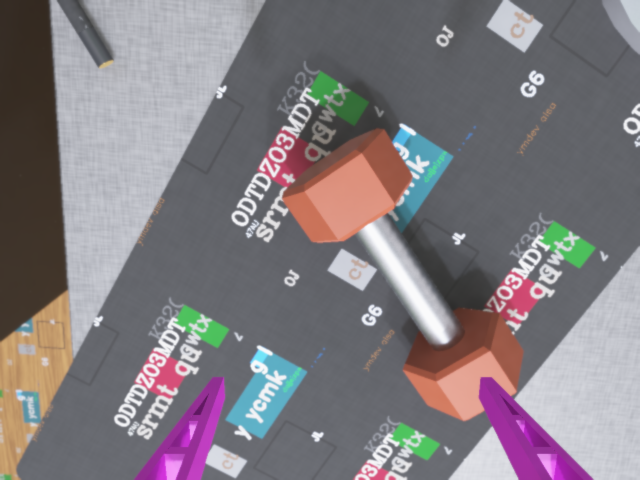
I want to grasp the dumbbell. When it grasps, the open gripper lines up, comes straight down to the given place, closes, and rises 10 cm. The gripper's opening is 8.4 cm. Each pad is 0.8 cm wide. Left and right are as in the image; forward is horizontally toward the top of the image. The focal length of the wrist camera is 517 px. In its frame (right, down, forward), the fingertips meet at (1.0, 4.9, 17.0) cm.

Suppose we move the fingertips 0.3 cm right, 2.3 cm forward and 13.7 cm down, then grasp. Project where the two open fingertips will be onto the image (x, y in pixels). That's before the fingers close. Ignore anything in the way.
(270, 220) and (417, 220)

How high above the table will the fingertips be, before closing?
4.8 cm

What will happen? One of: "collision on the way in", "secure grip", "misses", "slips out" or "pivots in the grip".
slips out

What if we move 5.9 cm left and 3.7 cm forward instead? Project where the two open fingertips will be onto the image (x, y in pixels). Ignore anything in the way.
(27, 282) and (298, 282)
